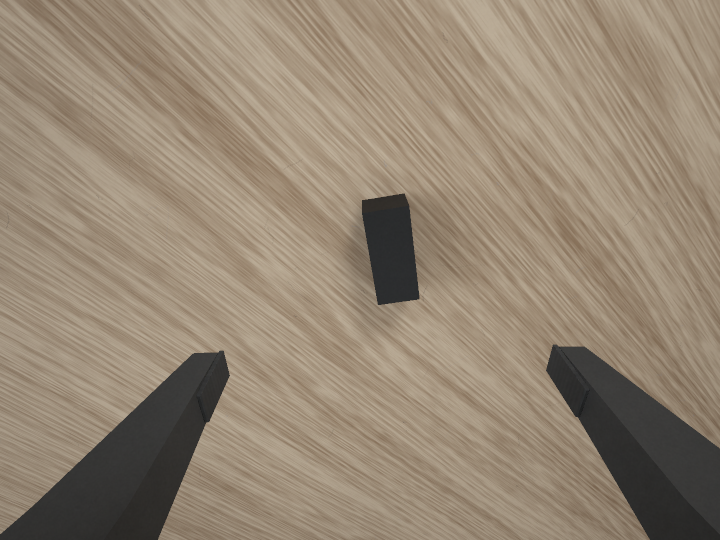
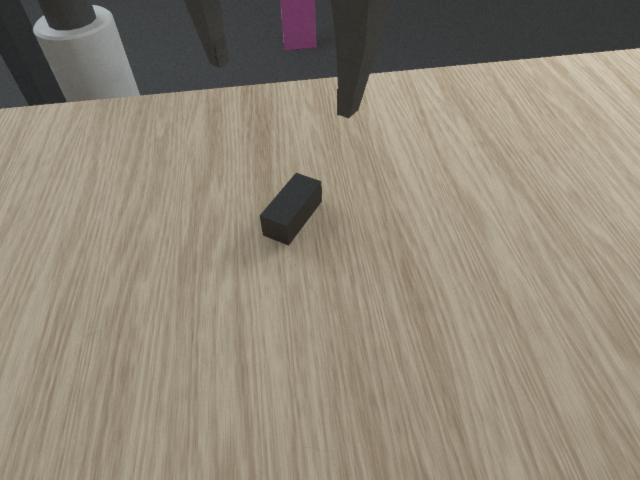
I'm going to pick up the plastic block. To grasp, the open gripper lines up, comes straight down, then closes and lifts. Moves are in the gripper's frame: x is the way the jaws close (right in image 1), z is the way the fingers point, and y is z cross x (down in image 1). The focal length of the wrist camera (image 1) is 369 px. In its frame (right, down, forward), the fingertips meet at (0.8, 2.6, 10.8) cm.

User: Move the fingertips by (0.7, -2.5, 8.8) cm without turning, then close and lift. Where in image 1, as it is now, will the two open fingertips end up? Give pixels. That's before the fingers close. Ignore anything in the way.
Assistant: (292, 195) and (491, 191)

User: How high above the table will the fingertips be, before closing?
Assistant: 1.8 cm

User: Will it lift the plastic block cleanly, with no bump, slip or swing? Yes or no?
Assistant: No
